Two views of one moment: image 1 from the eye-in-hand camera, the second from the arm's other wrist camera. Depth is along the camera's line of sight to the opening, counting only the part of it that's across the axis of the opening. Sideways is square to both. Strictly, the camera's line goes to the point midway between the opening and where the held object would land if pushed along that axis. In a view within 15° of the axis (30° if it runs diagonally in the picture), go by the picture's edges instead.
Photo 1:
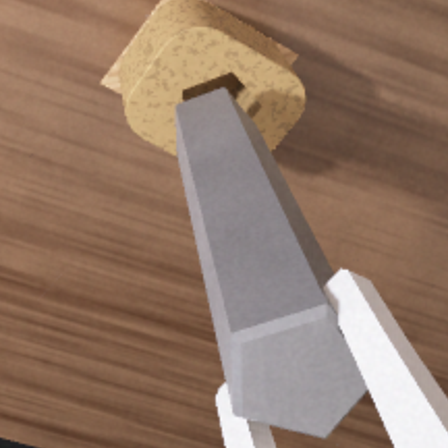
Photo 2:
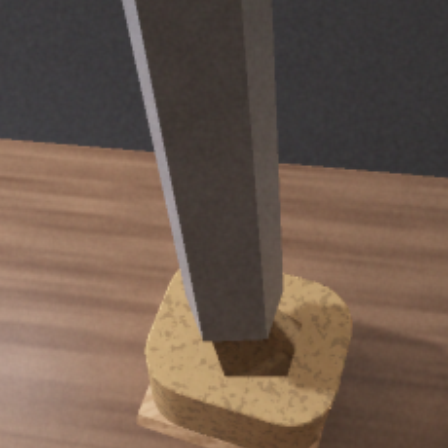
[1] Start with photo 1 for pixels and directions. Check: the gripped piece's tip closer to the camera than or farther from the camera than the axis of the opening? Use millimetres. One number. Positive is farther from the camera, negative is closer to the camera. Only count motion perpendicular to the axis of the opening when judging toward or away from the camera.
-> -4.0
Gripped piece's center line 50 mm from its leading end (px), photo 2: (213, 144)
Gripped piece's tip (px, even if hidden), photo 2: (234, 308)
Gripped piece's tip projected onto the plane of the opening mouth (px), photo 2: (232, 333)

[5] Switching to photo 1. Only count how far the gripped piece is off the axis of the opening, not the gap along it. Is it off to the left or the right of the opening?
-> left
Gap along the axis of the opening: 13.3 mm
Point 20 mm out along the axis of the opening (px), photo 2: (259, 298)
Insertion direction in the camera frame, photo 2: [0.04, 0.52, 0.85]
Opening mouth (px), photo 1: (218, 109)
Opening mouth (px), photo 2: (254, 337)
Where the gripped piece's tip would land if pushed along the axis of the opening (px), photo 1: (202, 103)
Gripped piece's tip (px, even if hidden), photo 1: (211, 126)
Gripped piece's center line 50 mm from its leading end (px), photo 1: (241, 209)

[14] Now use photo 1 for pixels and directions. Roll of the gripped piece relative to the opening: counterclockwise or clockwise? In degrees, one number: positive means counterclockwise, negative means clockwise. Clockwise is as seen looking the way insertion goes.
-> -0.2
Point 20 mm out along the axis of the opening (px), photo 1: (233, 145)

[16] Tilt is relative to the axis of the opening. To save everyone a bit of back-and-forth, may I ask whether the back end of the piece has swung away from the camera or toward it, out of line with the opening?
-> Toward
